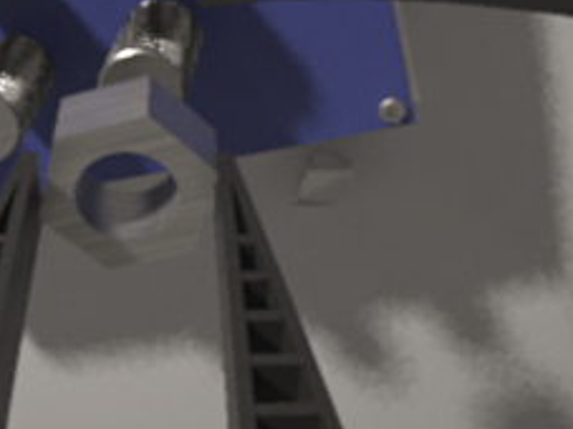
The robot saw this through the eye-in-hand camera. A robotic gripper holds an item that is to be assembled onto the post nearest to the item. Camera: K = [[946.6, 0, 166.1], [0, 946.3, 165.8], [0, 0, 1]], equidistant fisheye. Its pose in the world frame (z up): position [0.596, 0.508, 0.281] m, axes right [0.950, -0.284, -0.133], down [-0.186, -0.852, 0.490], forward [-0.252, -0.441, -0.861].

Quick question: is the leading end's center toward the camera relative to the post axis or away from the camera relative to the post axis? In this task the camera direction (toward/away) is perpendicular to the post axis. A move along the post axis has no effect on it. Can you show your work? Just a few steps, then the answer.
Leading end at (129, 151), post at (141, 91)
Gap along the axis ≈ 14.7 mm
Pushed straight on, it lands at (140, 120)
Its miss has a component of 27.5 px away from the camera
Scale that way ≈ 4.02 px/mm
Offset = 27.5 / 4.02 = 6.8 mm
Answer: away
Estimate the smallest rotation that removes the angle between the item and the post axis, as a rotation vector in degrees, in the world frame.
[-4, -7, 0]
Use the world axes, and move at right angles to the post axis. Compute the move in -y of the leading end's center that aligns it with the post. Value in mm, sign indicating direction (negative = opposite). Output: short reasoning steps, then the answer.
Move right ≈ -2.0 mm, along [0.82, -0.58, 0.00]
Move away from the camera ≈ -6.8 mm, along [-0.58, -0.82, 0.00]
y: -2.0 × -0.58 + -6.8 × -0.82 = 6.7 mm
Answer: -6.7
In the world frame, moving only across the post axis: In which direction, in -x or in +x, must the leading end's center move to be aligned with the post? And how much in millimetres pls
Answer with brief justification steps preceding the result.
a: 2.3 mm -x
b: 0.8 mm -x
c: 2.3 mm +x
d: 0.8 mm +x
Move right ≈ -2.0 mm, along [0.82, -0.58, 0.00]
Move away from the camera ≈ -6.8 mm, along [-0.58, -0.82, 0.00]
x: -2.0 × 0.82 + -6.8 × -0.58 = 2.3 mm
Answer: c
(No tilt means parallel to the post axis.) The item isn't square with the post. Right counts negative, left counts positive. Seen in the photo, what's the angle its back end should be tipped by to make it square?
8°
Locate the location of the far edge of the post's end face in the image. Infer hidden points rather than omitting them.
(129, 125)
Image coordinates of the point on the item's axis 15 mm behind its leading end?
(127, 191)
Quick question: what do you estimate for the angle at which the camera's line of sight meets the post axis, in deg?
27°
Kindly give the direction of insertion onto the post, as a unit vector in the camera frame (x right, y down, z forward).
[0.13, -0.49, 0.86]
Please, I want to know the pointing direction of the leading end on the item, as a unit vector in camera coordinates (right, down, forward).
[0.00, -0.53, 0.85]
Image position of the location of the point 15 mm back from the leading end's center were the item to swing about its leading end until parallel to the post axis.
(116, 188)
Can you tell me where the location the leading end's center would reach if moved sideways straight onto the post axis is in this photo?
(130, 121)
